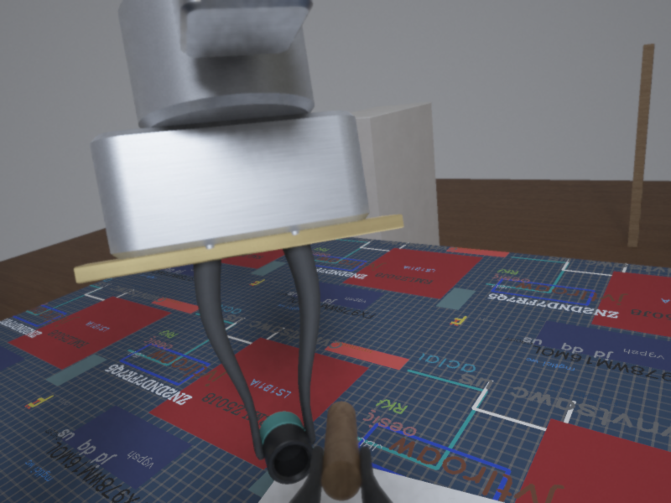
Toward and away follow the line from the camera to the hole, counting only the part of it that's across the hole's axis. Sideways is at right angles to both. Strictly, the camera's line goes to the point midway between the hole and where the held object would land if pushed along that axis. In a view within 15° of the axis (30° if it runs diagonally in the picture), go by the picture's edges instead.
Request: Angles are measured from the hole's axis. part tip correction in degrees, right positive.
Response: -12
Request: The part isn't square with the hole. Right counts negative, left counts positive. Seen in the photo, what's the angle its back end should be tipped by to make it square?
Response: -12°
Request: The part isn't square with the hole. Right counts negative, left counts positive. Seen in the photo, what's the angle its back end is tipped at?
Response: 12°
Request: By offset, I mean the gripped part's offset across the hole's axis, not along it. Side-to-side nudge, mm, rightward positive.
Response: -24.9 mm
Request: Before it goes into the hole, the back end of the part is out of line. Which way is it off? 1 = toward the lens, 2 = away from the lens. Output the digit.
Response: 1
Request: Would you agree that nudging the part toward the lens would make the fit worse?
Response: Yes
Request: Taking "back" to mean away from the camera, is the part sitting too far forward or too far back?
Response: too far forward
